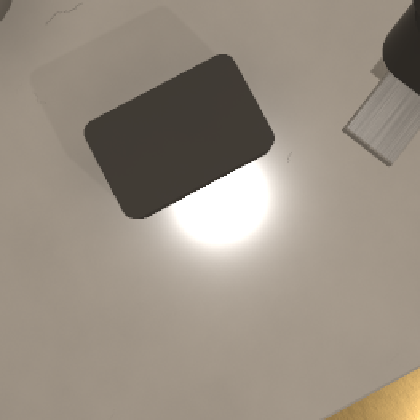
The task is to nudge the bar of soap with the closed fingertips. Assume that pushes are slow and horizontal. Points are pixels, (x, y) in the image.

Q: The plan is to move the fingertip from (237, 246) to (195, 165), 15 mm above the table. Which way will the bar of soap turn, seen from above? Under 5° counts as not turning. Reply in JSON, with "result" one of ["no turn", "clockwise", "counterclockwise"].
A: {"result": "no turn"}

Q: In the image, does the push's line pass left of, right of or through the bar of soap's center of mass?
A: Through it

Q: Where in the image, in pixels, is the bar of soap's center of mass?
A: (181, 138)

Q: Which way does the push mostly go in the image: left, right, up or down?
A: up
